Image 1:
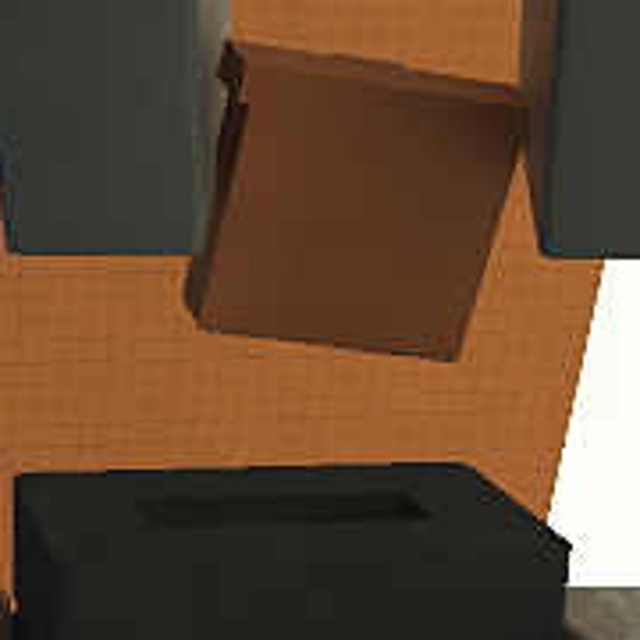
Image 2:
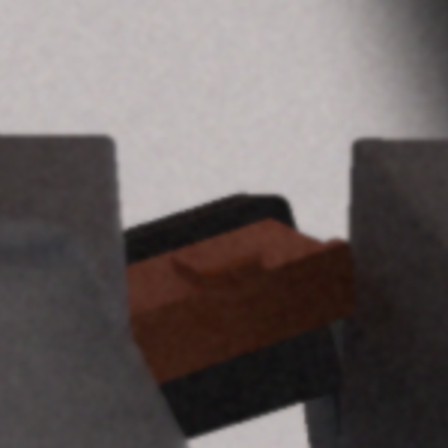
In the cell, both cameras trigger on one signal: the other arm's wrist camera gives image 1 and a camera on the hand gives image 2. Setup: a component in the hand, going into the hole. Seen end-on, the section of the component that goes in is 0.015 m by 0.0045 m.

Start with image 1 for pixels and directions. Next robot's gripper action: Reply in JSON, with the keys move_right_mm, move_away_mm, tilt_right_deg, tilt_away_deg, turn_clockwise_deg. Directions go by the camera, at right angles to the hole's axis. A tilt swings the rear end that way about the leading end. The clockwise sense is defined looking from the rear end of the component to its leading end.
{"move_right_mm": -1.4, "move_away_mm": -5.6, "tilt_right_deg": -10, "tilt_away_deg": 7, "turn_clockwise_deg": 0}

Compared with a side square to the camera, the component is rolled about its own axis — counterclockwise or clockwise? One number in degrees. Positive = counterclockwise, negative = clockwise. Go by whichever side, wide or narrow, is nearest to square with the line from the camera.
+20

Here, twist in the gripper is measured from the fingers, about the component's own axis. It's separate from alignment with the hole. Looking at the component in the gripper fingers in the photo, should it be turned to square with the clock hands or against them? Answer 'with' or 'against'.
with

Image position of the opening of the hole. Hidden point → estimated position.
(280, 509)

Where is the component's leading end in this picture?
(318, 333)

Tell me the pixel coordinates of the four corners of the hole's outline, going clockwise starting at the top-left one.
(130, 499), (402, 491), (434, 519), (150, 527)

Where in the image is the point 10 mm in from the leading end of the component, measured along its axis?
(364, 159)

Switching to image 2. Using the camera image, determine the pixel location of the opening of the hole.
(157, 340)

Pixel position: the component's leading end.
(185, 276)

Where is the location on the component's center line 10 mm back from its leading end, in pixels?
(225, 301)

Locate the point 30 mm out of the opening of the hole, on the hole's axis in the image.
(198, 385)

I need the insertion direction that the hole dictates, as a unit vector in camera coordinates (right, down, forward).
[-0.07, 0.04, 1.00]

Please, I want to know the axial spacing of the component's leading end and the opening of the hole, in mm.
8.6 mm

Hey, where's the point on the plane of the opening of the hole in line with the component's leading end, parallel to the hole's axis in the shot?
(174, 271)

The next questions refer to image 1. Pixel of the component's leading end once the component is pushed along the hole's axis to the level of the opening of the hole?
(308, 482)
